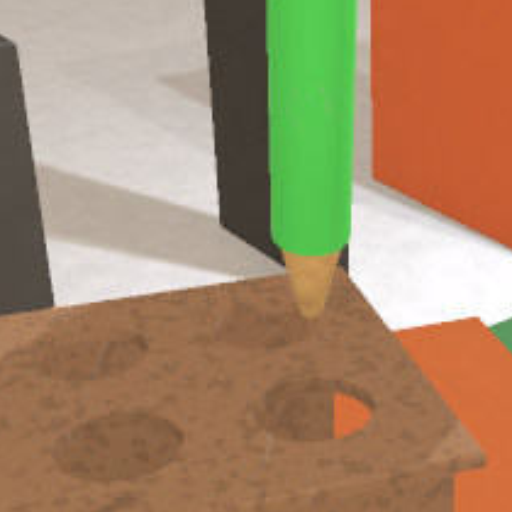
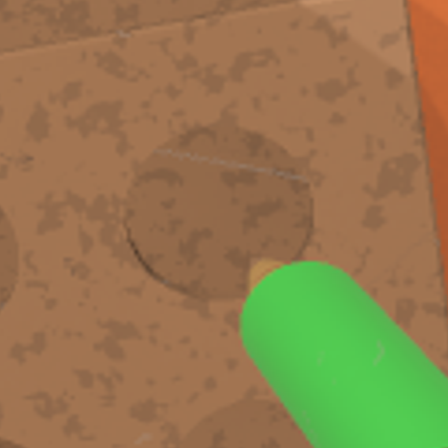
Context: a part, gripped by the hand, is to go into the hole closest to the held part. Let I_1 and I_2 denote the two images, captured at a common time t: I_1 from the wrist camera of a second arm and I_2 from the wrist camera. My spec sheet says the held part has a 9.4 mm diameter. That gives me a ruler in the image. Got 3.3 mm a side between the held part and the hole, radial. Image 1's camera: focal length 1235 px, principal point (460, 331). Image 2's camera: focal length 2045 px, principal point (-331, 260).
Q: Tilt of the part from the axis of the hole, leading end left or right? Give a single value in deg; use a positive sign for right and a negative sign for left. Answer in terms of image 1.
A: -1.8

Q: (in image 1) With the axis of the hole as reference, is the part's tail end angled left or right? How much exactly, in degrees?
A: Right, 1.8°

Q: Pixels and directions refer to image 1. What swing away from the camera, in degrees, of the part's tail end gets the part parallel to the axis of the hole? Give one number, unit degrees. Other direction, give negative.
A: 10.6

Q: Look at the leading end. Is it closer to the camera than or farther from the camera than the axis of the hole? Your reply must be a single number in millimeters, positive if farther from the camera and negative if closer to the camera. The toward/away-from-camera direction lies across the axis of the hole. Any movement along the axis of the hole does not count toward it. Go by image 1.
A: -3
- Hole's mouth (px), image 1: (313, 408)
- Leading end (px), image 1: (310, 334)
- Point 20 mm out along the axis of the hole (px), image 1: (308, 272)
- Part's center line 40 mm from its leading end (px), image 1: (311, 42)
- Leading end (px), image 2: (255, 262)
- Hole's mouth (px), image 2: (218, 214)
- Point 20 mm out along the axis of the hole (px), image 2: (224, 286)
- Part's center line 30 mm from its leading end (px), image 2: (360, 390)
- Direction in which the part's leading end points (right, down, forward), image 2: [0.04, -0.29, 0.96]
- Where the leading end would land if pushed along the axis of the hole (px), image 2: (249, 218)
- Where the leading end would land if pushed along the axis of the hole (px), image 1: (313, 419)
